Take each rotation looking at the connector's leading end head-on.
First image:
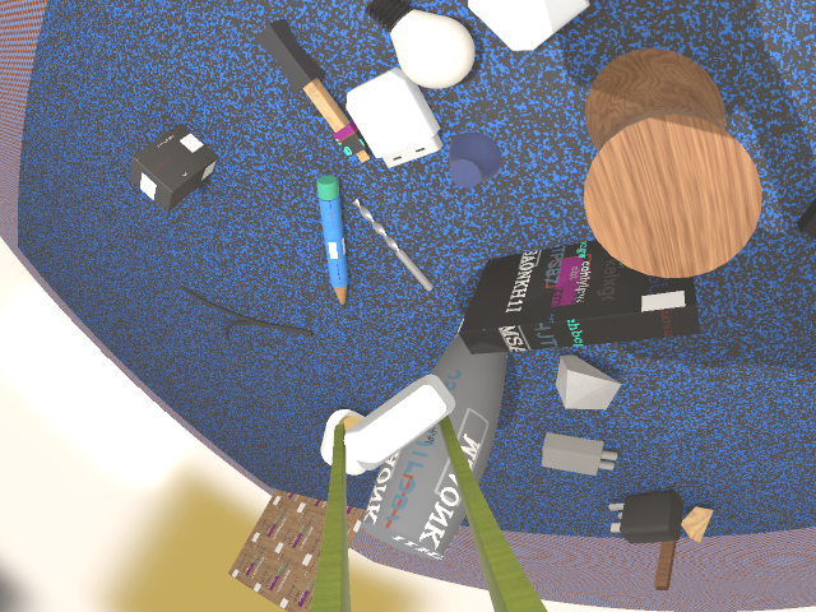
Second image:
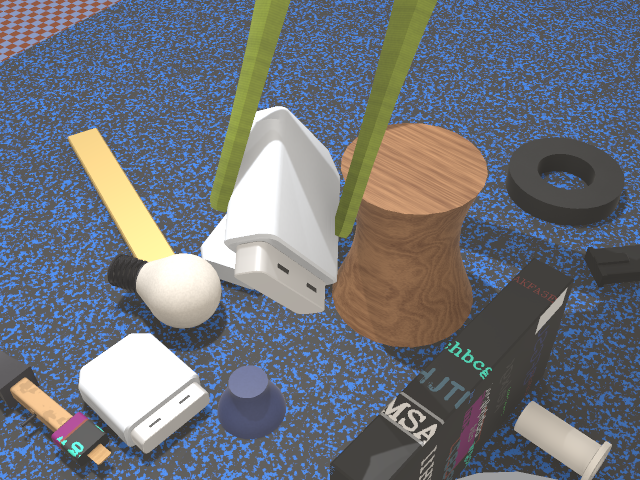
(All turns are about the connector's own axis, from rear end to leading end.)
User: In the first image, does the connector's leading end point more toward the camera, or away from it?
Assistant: Away

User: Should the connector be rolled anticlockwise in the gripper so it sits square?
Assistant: Yes
